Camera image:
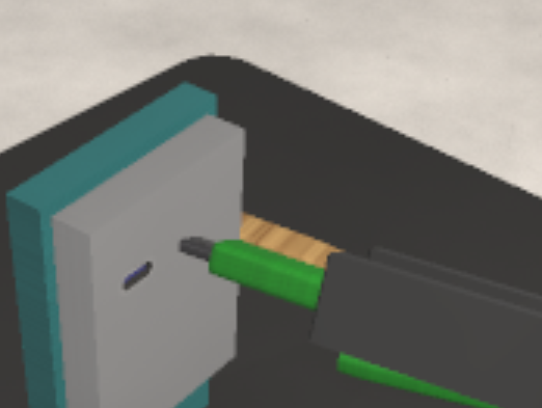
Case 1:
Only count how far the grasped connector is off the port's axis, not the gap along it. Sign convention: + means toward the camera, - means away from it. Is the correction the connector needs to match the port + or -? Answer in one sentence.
The correction is -.
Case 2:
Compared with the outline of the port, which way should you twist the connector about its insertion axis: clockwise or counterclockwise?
Twist it counterclockwise.
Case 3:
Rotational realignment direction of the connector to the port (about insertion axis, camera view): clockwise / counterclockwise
counterclockwise
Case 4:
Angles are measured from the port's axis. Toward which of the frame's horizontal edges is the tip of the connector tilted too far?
Toward the bottom edge
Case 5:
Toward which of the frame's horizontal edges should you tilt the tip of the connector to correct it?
Toward the top edge
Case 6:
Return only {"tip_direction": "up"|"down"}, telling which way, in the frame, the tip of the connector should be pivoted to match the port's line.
{"tip_direction": "up"}
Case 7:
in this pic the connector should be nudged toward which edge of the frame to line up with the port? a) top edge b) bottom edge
b
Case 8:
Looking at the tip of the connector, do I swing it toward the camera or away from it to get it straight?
Away
